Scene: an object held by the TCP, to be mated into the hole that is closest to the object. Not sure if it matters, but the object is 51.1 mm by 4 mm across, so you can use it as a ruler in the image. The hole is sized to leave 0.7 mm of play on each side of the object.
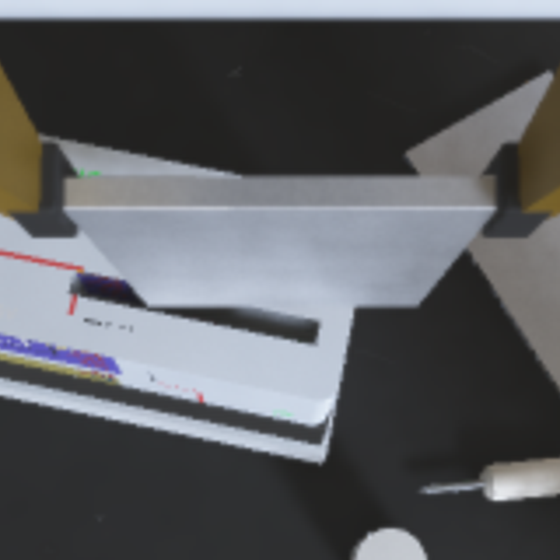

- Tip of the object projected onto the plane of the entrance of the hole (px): [280, 318]
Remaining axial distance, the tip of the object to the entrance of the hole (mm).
Hard to tell when looking along the axis: roughly 16 to 44 mm. A look from the side would settle it.
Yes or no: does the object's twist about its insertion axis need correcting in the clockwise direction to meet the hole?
Yes
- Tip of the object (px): [282, 296]
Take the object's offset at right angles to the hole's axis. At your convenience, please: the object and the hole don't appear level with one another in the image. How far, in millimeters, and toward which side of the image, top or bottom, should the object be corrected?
Toward the top, 2.3 mm
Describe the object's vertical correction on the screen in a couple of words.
Move it up
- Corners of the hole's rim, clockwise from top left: [74, 269], [320, 321], [315, 345], [68, 294]
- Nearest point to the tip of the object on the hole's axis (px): [189, 283]
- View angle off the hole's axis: 12.3°
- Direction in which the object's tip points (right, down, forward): [0.01, 0.20, 0.98]
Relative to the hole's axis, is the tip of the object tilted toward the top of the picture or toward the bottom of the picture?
Up
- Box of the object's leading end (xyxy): [148, 285, 417, 306]
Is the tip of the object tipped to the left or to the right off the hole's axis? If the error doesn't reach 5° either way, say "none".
none
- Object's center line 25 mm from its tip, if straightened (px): [285, 264]
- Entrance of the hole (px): [194, 307]
